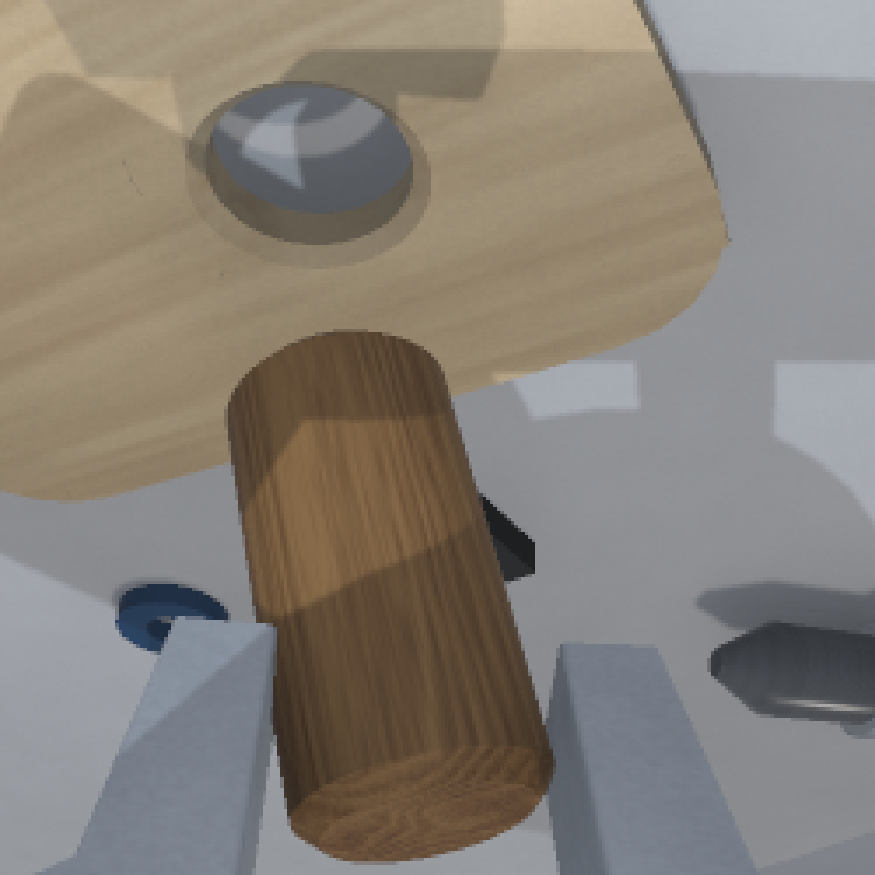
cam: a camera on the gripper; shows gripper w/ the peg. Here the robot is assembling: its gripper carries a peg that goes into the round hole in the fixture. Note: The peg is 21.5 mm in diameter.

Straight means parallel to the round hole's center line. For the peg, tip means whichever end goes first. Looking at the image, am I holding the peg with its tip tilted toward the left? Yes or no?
Yes
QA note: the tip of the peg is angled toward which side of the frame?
Left
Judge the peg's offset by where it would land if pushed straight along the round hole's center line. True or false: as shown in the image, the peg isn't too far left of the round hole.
True
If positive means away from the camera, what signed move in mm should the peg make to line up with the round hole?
-5.5 mm
